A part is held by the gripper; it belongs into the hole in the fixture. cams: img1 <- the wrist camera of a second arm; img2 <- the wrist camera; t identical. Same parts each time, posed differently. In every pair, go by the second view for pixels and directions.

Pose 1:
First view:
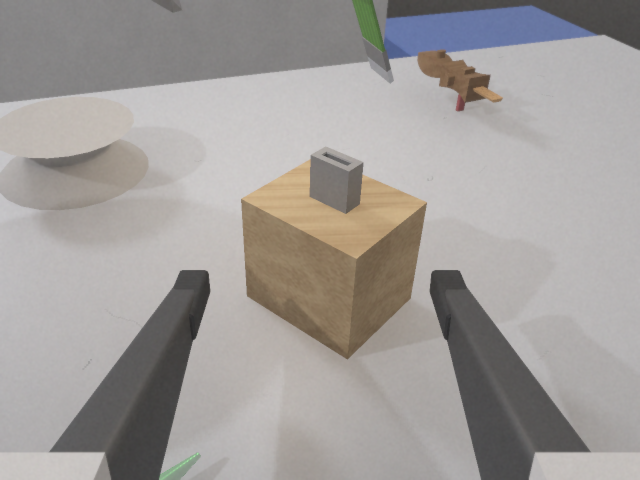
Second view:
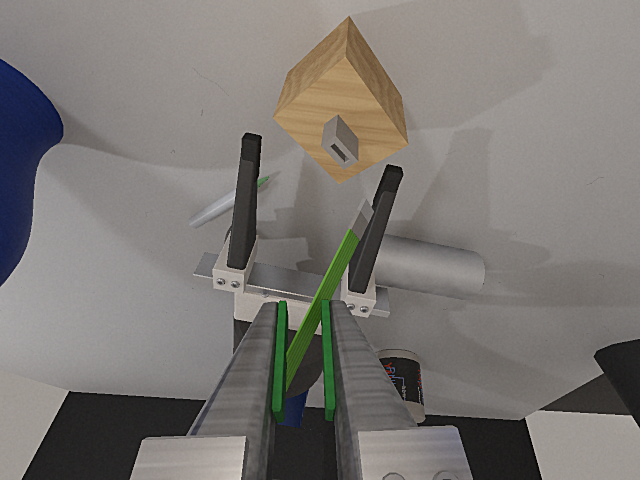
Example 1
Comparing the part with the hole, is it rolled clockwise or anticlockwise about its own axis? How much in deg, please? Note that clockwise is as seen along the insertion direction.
18° clockwise

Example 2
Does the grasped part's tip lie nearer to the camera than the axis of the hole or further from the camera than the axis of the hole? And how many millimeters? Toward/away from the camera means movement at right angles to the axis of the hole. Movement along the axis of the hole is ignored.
1 mm further

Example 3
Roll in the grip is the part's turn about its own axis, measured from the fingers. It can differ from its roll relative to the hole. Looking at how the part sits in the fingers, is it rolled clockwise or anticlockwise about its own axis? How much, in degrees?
31° anticlockwise
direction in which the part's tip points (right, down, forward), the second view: [0.45, -0.87, 0.22]

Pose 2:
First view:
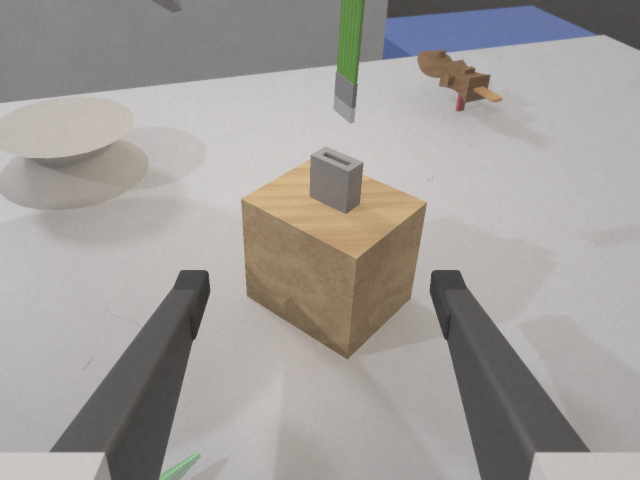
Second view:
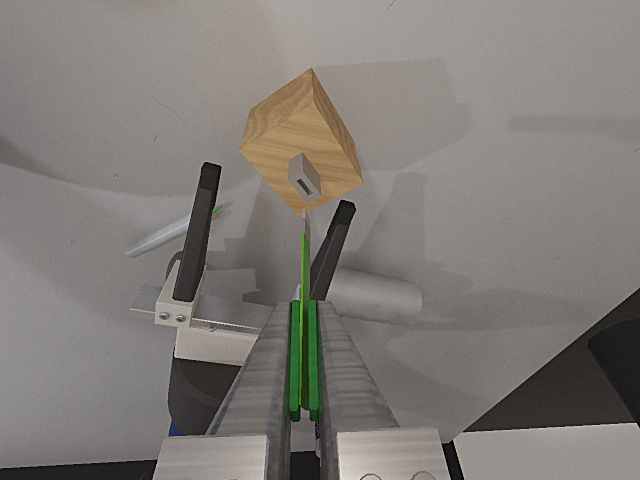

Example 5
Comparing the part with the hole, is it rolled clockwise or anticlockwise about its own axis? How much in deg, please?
19° clockwise

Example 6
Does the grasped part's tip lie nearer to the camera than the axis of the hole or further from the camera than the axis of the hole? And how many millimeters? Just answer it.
2 mm further

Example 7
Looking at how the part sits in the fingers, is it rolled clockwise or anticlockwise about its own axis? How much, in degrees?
13° anticlockwise
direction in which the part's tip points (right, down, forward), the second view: [-0.02, -0.79, 0.62]

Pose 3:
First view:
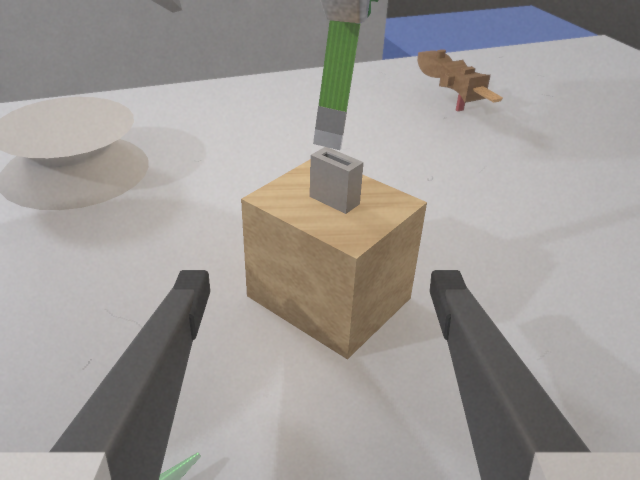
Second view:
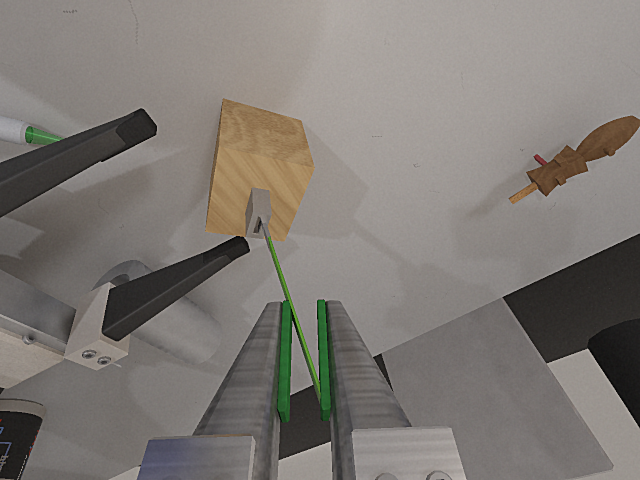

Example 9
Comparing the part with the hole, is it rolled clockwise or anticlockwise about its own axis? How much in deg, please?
20° anticlockwise

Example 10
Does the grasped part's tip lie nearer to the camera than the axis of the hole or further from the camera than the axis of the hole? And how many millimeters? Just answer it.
3 mm nearer

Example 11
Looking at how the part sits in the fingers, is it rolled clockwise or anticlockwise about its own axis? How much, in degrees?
1° clockwise
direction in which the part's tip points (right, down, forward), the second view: [-0.34, -0.73, 0.60]

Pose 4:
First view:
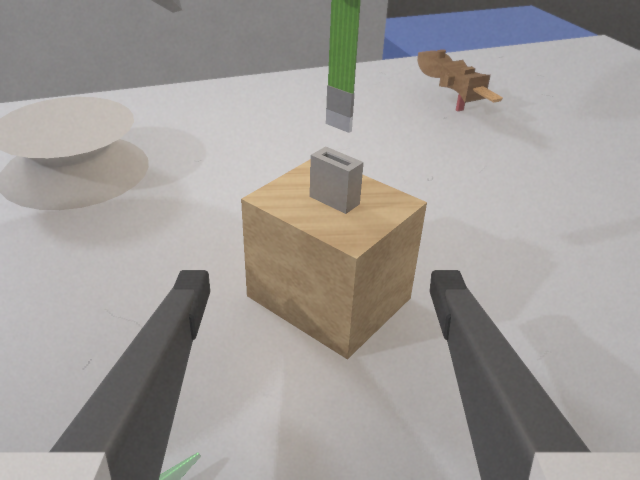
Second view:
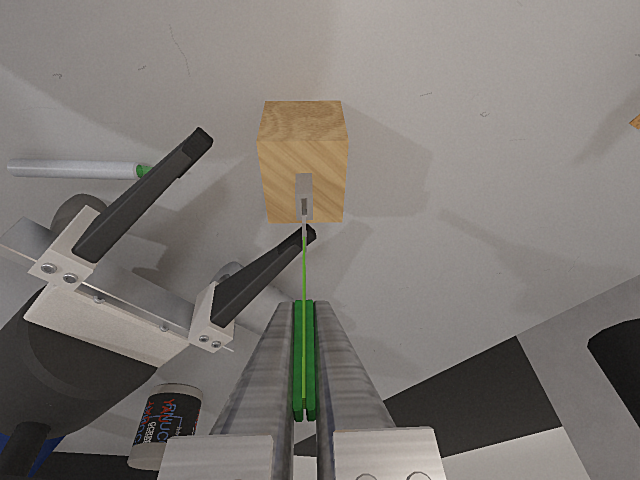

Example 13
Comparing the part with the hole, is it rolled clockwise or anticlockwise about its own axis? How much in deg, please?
0°

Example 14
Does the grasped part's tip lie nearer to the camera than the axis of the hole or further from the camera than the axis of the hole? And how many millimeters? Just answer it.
0 mm

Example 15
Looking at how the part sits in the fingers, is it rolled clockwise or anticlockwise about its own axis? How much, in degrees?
0°
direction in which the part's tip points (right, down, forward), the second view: [-0.04, -0.71, 0.70]

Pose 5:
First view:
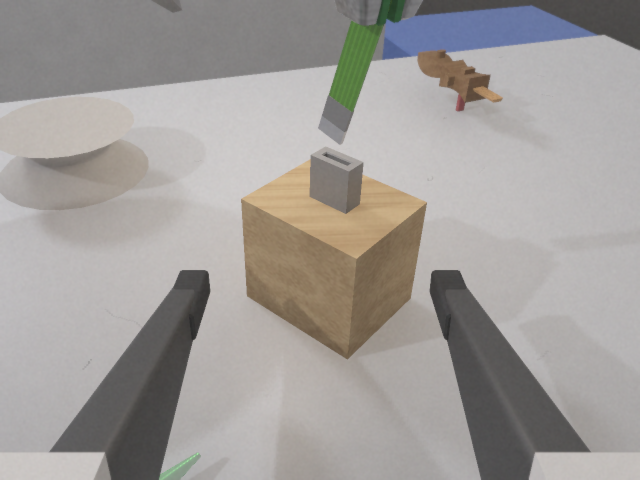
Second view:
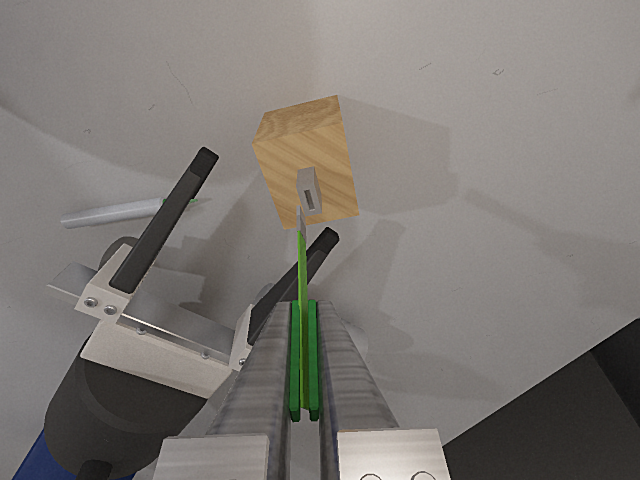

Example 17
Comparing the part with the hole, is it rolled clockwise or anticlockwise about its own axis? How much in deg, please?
0°

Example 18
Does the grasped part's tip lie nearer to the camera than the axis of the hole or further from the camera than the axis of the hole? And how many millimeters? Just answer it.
0 mm

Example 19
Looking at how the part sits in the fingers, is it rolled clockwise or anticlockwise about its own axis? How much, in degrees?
13° anticlockwise
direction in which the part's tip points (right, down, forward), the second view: [-0.05, -0.82, 0.57]
